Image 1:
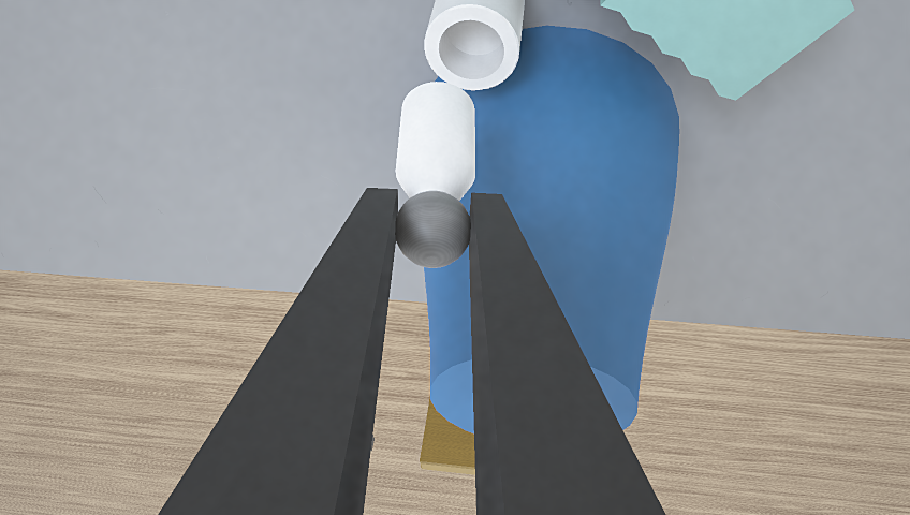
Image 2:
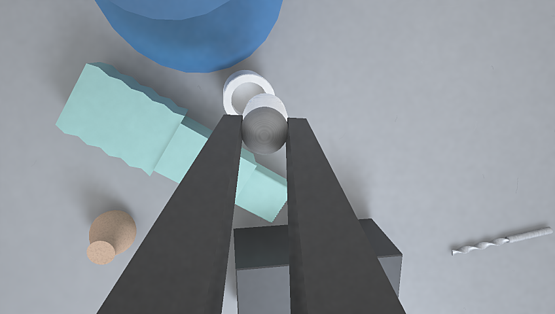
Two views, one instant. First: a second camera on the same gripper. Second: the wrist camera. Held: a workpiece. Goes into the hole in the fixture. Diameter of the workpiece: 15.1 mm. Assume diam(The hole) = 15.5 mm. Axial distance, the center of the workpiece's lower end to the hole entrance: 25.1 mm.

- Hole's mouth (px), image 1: [471, 51]
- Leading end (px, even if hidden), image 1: [438, 110]
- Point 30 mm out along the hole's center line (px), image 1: [455, 133]
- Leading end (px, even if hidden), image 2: [265, 113]
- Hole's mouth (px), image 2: [249, 100]
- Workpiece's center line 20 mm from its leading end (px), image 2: [264, 123]
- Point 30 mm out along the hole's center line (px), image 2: [255, 111]
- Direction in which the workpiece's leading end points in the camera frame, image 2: [-0.02, -0.27, 0.96]
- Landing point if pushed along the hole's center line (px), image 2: [259, 104]
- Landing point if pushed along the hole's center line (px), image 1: [453, 43]
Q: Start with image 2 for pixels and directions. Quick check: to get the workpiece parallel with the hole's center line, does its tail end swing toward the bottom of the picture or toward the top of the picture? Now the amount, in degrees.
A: Down, 1°
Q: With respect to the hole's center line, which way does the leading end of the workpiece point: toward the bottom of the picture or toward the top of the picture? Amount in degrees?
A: Down, 1°
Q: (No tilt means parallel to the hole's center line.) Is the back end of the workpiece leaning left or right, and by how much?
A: Left, 6°
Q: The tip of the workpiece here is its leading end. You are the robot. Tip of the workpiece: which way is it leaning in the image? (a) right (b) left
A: a
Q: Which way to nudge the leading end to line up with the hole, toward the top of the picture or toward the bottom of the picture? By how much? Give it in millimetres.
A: Up, 1.6 mm
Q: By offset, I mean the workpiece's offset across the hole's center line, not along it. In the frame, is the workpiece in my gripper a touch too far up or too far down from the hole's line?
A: down
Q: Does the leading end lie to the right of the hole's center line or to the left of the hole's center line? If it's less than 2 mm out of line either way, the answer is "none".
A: Right
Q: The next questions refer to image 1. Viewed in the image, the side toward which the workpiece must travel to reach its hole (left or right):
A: Right
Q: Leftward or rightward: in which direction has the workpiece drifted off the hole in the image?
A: Leftward
